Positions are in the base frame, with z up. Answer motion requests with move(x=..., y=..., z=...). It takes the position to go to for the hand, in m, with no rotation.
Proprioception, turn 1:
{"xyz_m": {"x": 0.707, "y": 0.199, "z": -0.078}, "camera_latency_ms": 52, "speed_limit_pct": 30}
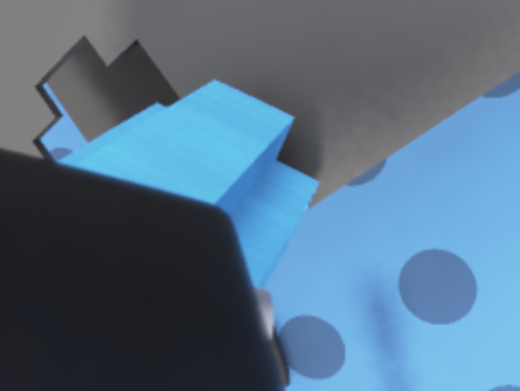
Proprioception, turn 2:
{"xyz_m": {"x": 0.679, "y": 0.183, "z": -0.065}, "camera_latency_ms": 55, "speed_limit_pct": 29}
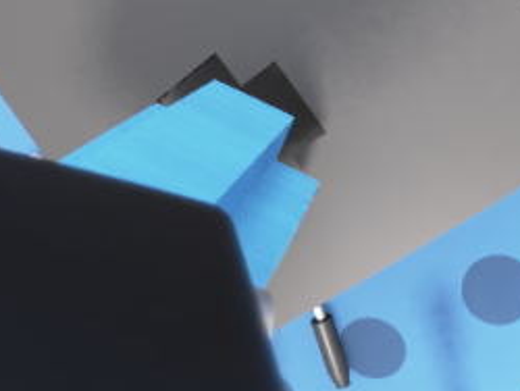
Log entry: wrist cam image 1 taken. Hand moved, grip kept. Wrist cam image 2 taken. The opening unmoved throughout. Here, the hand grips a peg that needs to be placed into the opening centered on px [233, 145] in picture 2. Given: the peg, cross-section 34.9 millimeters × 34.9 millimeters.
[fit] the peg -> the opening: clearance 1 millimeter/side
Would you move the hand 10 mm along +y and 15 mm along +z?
move(x=0.679, y=0.193, z=-0.050)

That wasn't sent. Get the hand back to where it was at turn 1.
move(x=0.707, y=0.199, z=-0.078)

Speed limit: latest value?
29%
